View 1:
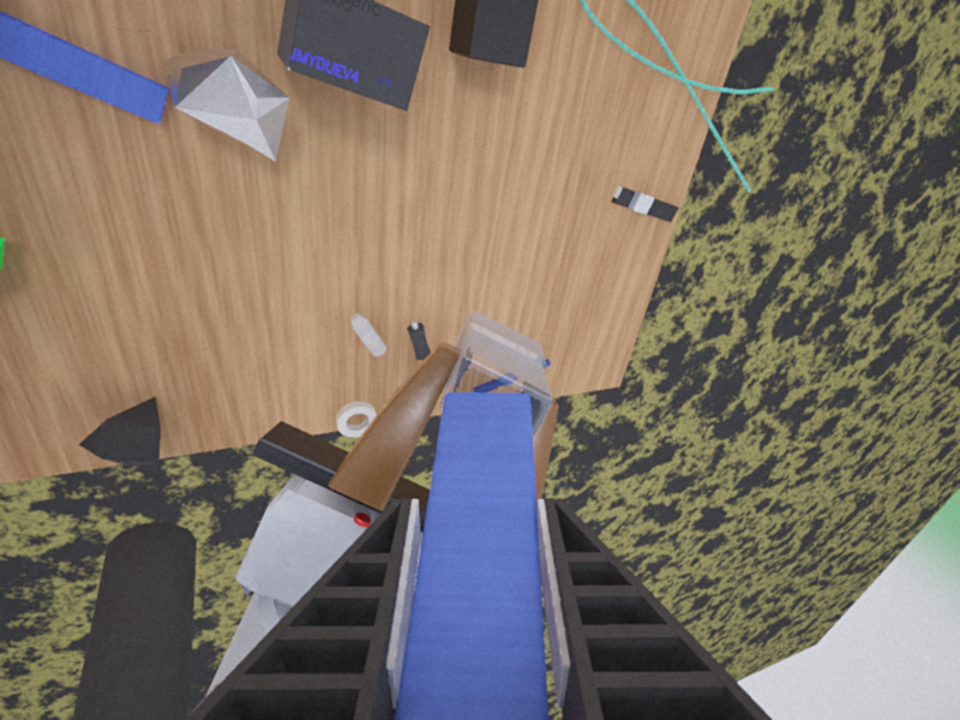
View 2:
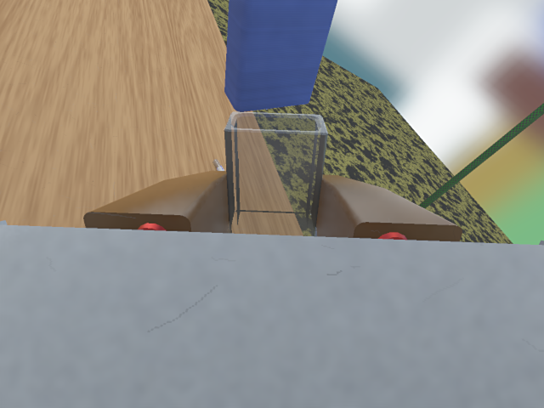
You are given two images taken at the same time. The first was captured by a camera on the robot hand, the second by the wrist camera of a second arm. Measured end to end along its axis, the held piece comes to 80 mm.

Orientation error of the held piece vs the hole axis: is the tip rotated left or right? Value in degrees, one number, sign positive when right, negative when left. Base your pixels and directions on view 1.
0

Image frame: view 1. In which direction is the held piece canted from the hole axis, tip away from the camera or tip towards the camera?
Towards

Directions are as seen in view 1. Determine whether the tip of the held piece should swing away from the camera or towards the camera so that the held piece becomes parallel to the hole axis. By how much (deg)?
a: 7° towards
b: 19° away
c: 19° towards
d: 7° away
b

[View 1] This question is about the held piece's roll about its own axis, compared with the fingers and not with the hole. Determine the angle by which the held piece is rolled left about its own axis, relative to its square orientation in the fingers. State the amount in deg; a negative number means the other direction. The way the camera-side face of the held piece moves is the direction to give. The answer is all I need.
1

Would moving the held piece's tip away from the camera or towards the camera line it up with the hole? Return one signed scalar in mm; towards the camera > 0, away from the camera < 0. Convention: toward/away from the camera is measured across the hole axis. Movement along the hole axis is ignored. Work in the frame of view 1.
-1

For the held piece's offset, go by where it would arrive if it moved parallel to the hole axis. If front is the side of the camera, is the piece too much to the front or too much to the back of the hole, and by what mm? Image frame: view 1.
Too much to the front, 1 mm.

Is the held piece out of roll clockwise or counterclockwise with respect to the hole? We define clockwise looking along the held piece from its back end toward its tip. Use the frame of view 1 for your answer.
Counterclockwise

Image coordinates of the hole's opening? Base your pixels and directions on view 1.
[496, 404]

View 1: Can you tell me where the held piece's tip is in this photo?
[487, 408]

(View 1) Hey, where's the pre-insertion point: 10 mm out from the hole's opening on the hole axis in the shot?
[496, 418]

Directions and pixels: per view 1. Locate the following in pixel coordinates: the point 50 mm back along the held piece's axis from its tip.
[477, 607]

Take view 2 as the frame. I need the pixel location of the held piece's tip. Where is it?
[267, 96]

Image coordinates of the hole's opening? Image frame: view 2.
[276, 121]

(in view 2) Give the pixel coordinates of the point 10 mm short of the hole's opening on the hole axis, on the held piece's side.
[277, 81]

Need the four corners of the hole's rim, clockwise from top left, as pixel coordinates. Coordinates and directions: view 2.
[237, 113], [315, 116], [319, 130], [232, 127]

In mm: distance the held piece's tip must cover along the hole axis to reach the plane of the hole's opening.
6 mm

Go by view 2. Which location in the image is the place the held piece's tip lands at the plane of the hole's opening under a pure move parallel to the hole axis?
[267, 121]

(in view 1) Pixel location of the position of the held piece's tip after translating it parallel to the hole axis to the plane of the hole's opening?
[487, 399]
